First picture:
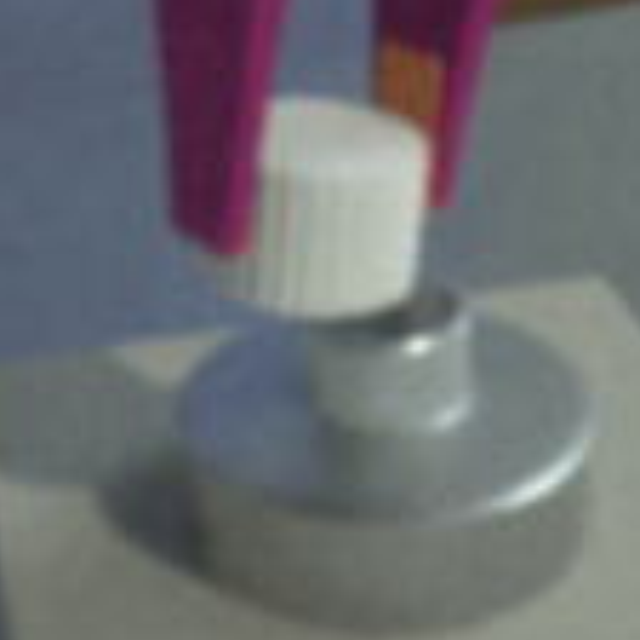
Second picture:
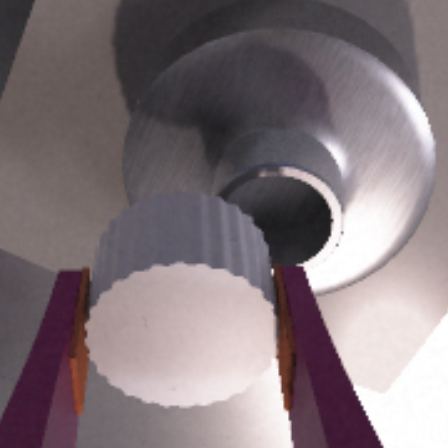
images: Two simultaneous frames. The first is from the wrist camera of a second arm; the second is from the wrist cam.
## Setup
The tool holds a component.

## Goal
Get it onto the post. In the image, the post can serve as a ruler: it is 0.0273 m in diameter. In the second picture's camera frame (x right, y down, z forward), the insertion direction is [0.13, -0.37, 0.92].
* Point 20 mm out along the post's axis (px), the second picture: [273, 285]
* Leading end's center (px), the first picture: [304, 269]
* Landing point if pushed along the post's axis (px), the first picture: [306, 343]
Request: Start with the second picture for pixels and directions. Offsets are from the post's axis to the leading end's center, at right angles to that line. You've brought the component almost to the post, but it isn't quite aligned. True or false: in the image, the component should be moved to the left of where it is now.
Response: False
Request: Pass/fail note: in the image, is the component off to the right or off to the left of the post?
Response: Off to the left
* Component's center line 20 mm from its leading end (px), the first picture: [315, 145]
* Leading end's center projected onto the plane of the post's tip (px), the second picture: [189, 226]
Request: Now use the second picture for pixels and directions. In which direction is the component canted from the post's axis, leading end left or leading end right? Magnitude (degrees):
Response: Left, 7.1°
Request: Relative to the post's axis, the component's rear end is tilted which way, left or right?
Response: Right
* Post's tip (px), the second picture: [276, 223]
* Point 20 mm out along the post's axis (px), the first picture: [385, 191]
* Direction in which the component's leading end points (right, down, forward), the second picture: [0.00, -0.38, 0.93]
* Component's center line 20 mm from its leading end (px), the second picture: [182, 334]
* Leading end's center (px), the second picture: [182, 264]
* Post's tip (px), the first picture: [385, 304]
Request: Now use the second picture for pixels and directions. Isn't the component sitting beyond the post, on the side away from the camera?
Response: Yes
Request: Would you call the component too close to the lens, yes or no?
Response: No
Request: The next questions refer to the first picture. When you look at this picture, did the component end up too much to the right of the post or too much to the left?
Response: left
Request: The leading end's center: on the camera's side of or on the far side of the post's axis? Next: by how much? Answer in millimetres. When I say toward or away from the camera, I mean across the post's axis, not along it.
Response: Camera's side, 12.0 mm
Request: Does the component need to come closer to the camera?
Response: No.
